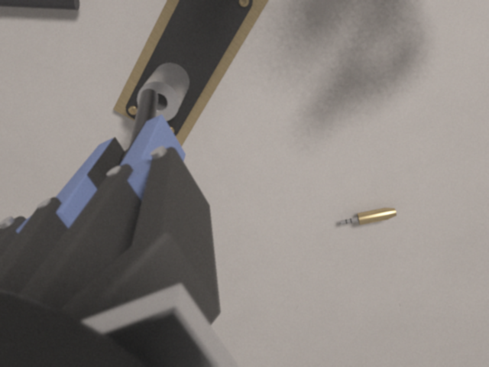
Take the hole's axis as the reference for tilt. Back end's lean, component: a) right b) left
a
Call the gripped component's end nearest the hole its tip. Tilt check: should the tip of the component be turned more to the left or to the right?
right
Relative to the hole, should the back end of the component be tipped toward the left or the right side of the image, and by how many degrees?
Toward the left side, 8 degrees
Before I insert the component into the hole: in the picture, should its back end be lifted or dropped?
Lifted
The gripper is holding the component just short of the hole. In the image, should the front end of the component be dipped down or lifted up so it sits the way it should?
down
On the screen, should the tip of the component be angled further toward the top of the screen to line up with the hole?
No
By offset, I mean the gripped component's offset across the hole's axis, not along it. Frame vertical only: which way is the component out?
Toward the top
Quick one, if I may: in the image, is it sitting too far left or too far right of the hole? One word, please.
left
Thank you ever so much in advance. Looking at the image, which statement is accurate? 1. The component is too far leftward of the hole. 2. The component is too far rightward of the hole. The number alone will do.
1
